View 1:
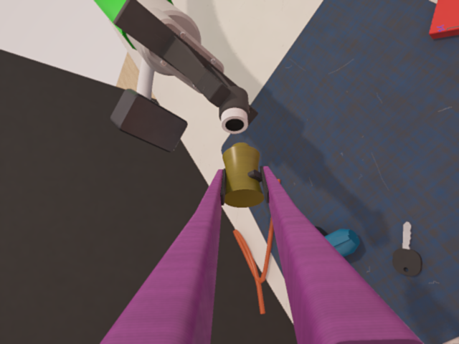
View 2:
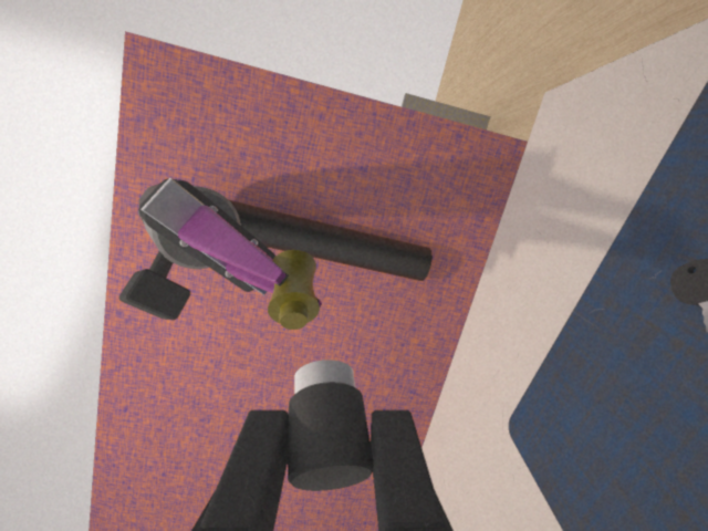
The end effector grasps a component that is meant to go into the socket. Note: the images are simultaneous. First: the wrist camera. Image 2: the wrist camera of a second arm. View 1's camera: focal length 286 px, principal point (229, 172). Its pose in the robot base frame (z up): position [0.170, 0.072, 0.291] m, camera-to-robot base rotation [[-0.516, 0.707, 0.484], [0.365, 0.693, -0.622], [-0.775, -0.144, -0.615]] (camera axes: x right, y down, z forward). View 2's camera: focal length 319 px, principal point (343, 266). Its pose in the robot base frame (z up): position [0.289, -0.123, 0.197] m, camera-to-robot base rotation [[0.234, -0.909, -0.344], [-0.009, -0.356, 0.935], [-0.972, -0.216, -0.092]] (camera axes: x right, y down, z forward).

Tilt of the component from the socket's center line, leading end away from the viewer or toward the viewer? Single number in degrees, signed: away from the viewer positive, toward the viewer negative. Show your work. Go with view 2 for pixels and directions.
Leading end at (293, 321)
20 mm back along its center line: (293, 281)
If it were straight, that would be at (293, 281)
The difference has a component of 0.1 px away from the viewer
At about 1.79 px/mm, that's 0.1 / 1.79 = 0.1 mm
Its back end leans asin(0.1 / 20) = 0° that way
Answer: 0
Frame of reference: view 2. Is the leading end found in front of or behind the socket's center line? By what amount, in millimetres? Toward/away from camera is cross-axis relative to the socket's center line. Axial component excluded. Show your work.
View 2: leading end at (293, 321), socket at (324, 376)
View 1: leading end at (240, 148), socket at (234, 125)
Let g be the gap along the axis, d the offset away from view 2's camera, and s the offset to the right in view 2
s ≈ -8.6 mm
In view 2 it looks 19.1 mm out along the axis: 0.88 g - 0.48 d - 0.03 s = 19.1
In view 1 it looks 2.6 mm across the axis (right is positive): 0.76 d + 0.65 s = 2.6
Solving: g = 27.3 mm, d = 10.8 mm
Answer: behind, 10.8 mm
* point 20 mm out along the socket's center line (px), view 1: (235, 152)
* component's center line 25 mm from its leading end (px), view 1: (243, 192)
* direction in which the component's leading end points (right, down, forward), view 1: [-0.02, -0.85, 0.53]
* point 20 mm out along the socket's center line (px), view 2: (319, 317)
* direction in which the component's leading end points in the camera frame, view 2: [0.11, 0.67, -0.74]
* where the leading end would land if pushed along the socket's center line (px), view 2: (293, 397)
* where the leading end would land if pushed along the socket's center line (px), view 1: (238, 108)
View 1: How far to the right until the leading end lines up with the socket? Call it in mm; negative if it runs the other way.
-2.7
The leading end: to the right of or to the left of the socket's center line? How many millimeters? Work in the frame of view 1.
right, 2.7 mm
